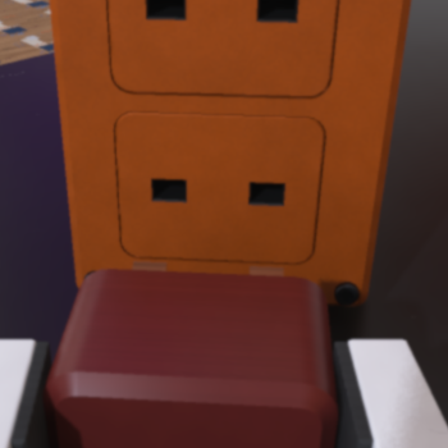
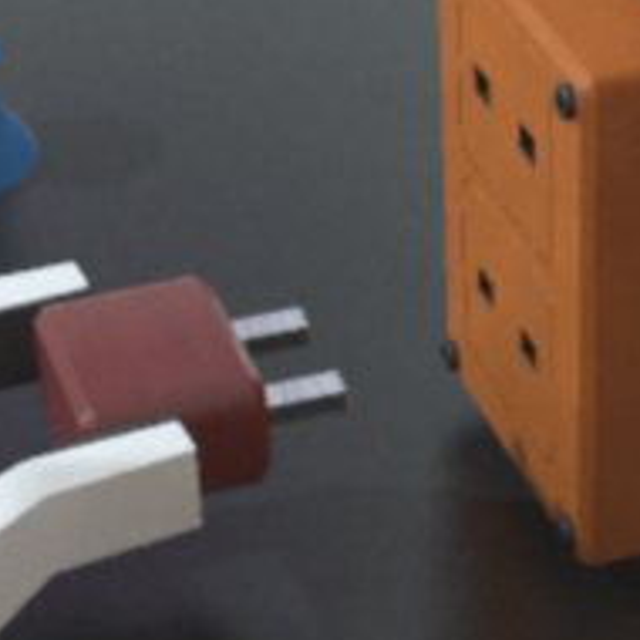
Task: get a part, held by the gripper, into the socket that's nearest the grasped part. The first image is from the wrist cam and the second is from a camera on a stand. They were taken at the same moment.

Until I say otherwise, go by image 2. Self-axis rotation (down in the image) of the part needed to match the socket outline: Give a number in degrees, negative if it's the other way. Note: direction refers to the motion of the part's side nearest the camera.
0

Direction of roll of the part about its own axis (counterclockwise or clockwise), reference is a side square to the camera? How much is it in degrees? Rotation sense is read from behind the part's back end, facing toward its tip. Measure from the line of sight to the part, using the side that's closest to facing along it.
clockwise, 34 deg

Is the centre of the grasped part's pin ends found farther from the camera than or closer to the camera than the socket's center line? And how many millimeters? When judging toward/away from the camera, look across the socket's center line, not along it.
0.0 mm

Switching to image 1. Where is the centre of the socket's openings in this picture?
(217, 192)

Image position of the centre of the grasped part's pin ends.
(208, 272)

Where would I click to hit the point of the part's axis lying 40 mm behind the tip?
(191, 413)

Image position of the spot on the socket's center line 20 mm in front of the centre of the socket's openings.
(212, 236)

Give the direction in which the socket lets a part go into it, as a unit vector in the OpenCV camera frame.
[0.08, -0.57, 0.82]

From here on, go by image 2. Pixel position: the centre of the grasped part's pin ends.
(324, 357)

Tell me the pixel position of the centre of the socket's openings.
(506, 318)

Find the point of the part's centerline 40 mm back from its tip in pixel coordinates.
(101, 404)

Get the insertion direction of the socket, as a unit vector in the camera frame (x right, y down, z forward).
[0.96, -0.21, 0.20]

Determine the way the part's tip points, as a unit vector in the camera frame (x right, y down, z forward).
[0.96, -0.21, 0.20]

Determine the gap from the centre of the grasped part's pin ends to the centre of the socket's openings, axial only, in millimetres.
33.7 mm

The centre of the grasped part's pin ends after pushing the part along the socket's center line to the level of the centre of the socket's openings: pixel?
(506, 319)

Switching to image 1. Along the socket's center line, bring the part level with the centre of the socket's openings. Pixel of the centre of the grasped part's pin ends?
(217, 192)
